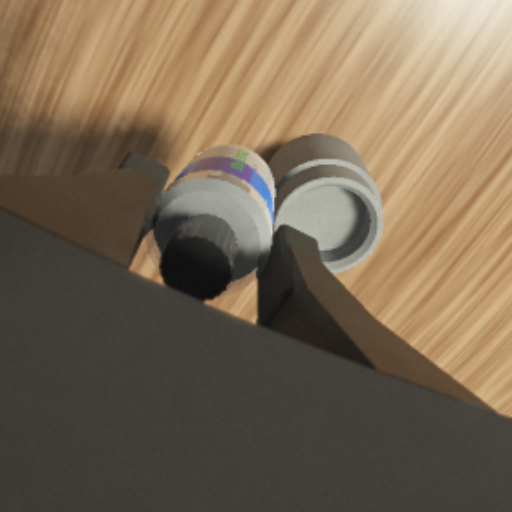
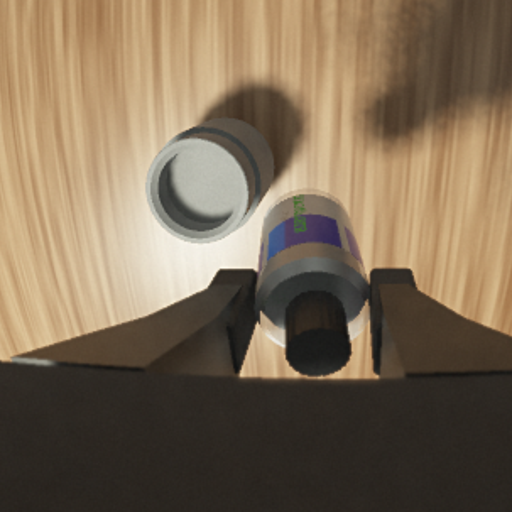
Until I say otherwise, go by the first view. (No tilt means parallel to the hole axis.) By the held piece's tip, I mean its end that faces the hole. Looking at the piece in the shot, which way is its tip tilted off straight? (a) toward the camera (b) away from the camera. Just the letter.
b
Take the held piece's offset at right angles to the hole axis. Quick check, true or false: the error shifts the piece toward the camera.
True
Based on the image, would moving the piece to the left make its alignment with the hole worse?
Yes
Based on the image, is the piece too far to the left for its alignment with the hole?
Yes
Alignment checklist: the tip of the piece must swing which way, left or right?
left
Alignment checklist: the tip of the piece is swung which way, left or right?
right
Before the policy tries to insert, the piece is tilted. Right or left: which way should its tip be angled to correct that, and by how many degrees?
Left, 2 degrees
